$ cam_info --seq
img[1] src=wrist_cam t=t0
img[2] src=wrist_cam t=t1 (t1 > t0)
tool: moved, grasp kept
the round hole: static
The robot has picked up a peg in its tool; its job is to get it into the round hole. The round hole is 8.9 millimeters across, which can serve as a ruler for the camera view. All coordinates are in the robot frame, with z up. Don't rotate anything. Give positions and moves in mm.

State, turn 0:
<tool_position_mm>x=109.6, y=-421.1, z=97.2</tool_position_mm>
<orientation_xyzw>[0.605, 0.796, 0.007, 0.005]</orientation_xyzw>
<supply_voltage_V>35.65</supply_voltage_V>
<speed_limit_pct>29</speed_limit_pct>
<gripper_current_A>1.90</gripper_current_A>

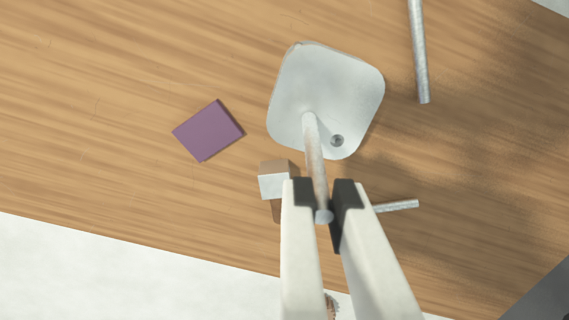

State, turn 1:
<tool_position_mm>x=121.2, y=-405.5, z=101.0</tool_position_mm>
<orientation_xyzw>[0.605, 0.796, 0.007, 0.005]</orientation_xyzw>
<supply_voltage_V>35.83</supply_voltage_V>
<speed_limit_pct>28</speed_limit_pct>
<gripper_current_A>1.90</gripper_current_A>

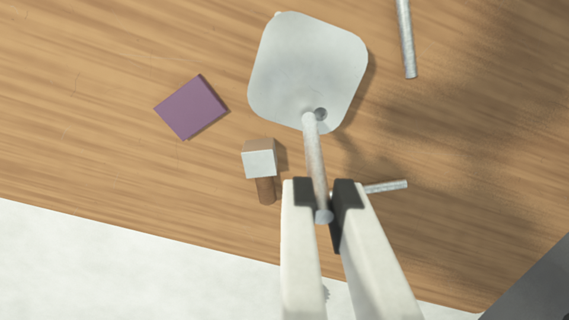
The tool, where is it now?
x=121.2, y=-405.5, z=101.0
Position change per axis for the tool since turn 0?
x=11.6, y=15.6, z=3.8
